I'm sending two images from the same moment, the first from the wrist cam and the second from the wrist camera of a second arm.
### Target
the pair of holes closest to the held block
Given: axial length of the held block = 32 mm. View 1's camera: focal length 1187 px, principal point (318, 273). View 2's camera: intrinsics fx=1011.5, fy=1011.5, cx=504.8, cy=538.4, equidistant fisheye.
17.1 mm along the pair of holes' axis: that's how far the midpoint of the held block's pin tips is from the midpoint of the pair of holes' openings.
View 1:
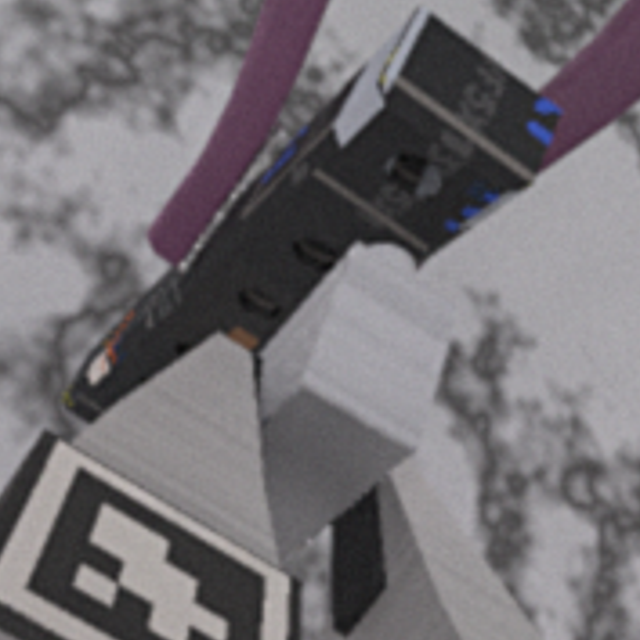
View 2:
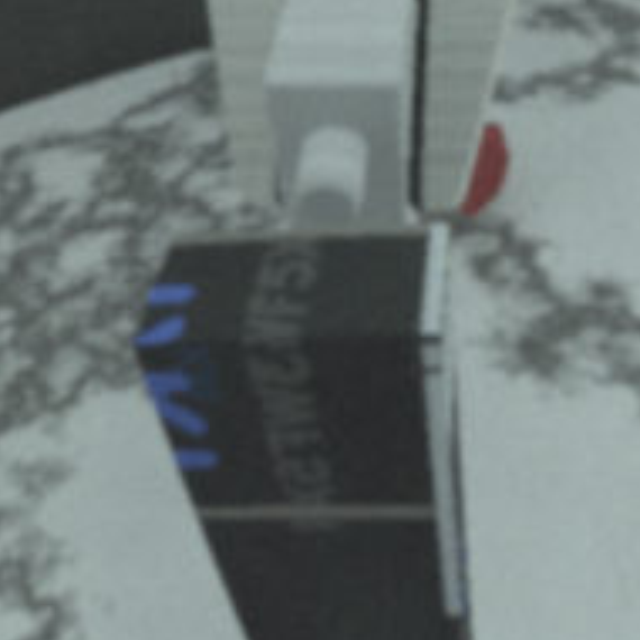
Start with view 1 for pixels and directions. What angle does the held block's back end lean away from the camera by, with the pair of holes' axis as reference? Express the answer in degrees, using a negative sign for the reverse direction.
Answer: -11.9
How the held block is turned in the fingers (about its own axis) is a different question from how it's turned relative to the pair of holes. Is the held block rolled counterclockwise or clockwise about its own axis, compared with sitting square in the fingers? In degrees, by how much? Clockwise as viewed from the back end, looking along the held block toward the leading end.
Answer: Counterclockwise, 1.3°
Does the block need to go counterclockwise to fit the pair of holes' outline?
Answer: No
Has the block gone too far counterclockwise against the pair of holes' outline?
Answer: Yes
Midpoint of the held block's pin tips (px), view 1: (335, 321)
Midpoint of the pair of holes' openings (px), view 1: (361, 219)
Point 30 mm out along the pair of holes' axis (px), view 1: (276, 391)
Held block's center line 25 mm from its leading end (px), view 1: (278, 466)
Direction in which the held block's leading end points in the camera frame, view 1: [0.28, -0.65, 0.71]
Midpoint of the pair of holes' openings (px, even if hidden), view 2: (344, 405)
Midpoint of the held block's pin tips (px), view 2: (336, 290)
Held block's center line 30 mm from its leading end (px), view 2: (361, 114)
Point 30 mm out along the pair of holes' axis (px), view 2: (372, 230)
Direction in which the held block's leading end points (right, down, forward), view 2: [-0.01, 0.91, -0.42]
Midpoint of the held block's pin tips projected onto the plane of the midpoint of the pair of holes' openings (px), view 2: (316, 398)
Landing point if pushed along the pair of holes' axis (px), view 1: (380, 227)
